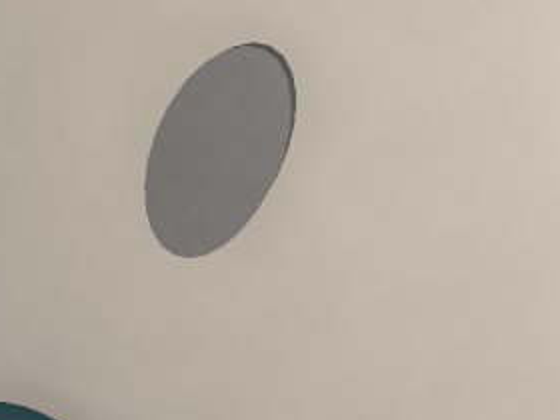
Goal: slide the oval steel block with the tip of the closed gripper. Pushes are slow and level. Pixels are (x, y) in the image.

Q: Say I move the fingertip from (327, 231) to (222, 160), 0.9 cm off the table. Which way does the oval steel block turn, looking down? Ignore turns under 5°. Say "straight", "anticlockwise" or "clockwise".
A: straight
